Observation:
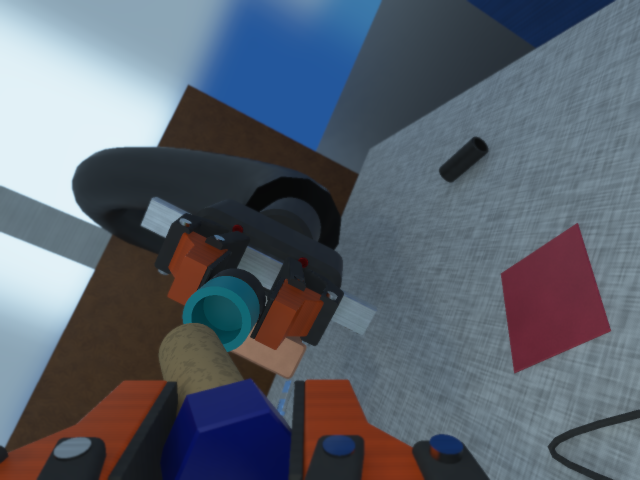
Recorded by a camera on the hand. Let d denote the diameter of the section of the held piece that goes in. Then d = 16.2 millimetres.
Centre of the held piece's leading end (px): (190, 351)
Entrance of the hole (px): (216, 320)
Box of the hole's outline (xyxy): [191, 295, 242, 344]
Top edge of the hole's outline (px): (215, 295)
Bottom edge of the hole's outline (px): (217, 344)
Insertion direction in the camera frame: [0.09, -0.19, 0.98]
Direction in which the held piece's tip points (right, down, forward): [-0.41, -0.15, 0.90]
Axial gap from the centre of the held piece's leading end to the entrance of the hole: 23.8 mm
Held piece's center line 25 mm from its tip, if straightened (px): (147, 401)
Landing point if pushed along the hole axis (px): (217, 320)
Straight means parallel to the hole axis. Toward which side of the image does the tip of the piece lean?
Left
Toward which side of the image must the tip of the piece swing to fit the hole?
Right
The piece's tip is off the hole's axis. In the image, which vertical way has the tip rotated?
Down
